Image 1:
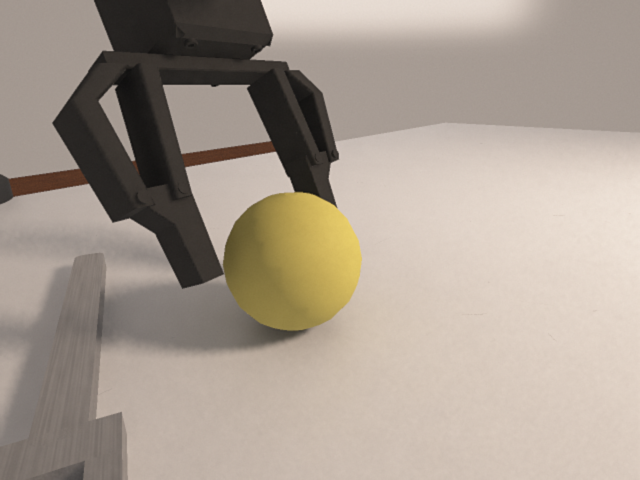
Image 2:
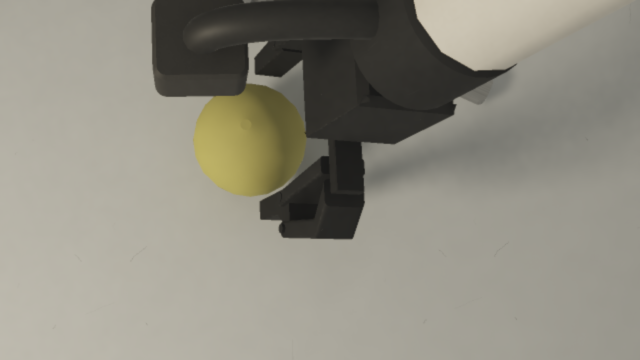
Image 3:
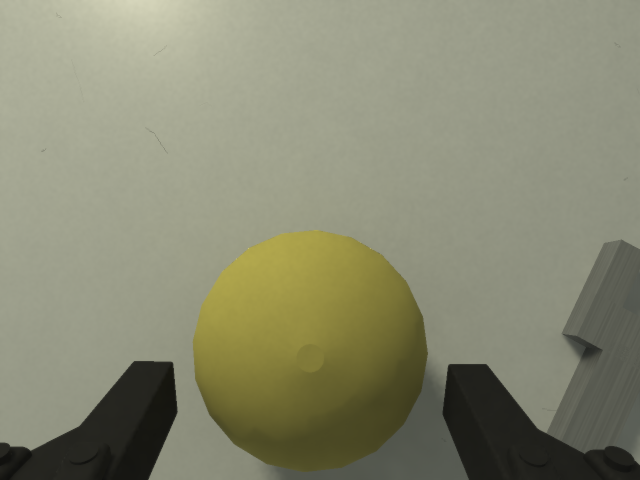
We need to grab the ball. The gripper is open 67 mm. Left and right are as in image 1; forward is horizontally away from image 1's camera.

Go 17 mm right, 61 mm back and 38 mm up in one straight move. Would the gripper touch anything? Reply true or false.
true
